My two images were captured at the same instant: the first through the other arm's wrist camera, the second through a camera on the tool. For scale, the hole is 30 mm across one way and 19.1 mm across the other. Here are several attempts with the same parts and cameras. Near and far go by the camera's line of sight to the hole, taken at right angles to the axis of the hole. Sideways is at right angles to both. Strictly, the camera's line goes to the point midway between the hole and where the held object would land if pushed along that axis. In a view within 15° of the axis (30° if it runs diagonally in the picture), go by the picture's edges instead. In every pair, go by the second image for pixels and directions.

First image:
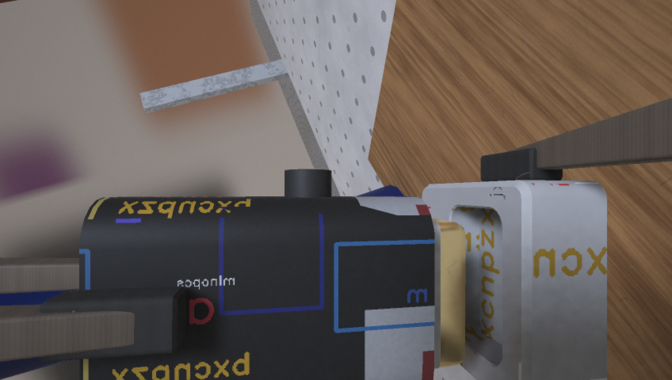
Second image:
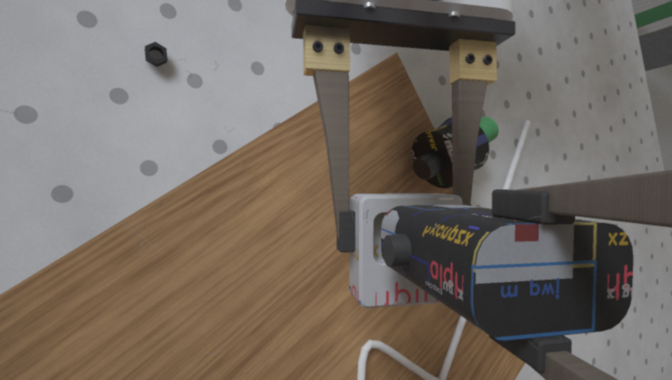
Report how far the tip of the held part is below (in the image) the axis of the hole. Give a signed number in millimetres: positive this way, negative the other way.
-2.4
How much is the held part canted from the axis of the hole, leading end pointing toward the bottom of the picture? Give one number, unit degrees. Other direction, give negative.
0
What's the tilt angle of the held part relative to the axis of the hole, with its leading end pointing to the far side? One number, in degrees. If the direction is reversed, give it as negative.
0
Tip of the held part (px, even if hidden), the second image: [421, 233]
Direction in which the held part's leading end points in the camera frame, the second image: [-0.20, -0.03, 0.98]

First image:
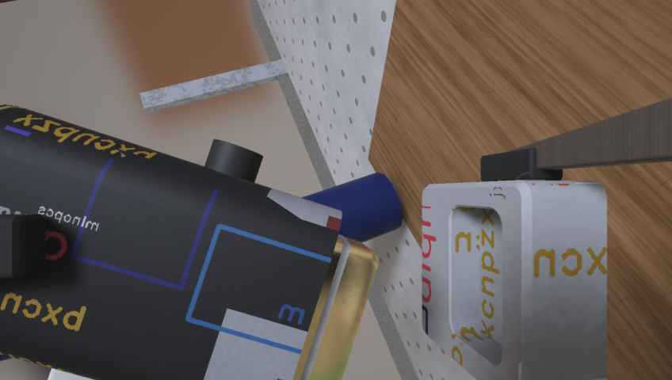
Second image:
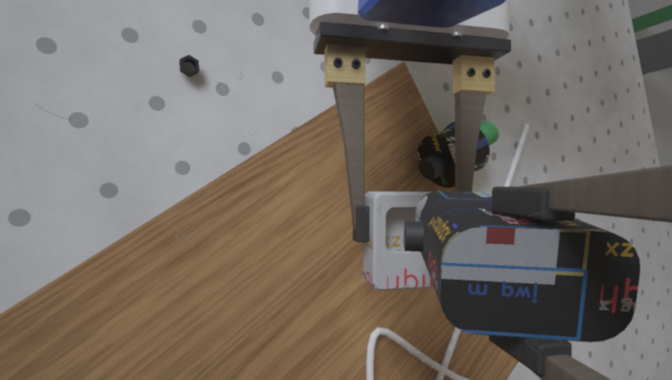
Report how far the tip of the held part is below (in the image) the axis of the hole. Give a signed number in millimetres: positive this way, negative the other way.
-8.3
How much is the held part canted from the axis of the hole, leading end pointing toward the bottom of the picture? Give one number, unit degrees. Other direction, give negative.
-10
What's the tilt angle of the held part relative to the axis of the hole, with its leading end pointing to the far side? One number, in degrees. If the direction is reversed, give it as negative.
16
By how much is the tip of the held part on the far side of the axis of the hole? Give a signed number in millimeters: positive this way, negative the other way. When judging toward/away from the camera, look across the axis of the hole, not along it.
2.2
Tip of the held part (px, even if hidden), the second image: [463, 219]
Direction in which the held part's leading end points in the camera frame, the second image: [0.12, -0.13, 0.98]

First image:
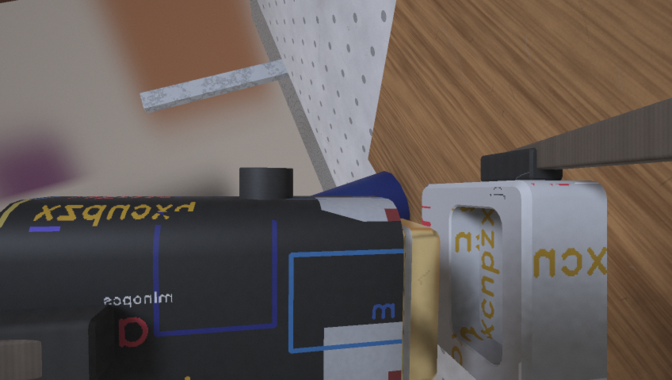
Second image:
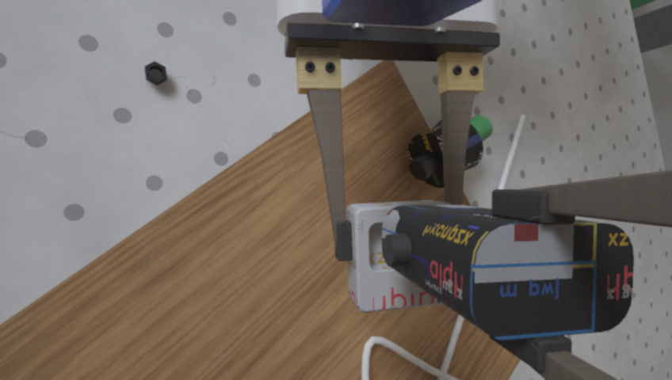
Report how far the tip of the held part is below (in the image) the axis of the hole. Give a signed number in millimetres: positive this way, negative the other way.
-6.4
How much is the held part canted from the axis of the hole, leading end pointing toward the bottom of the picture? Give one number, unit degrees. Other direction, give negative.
1
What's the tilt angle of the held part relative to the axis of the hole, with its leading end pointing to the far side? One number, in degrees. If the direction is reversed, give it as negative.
0
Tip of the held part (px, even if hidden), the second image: [422, 233]
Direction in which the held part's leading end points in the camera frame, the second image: [-0.20, -0.03, 0.98]
